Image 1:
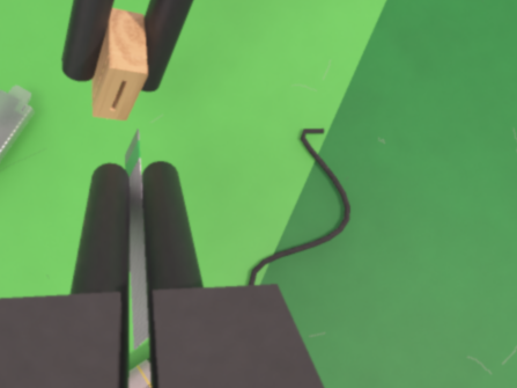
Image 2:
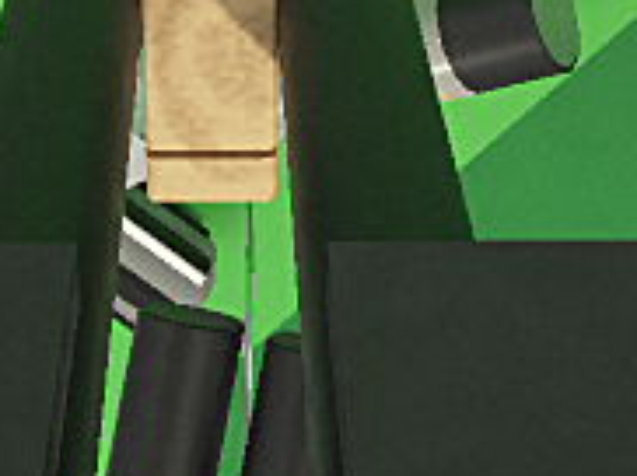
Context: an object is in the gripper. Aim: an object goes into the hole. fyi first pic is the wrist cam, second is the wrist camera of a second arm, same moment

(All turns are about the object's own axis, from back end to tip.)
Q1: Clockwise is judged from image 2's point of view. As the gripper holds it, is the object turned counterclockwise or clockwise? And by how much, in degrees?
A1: counterclockwise, 18°

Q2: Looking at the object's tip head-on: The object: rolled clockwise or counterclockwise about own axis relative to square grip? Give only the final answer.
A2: counterclockwise
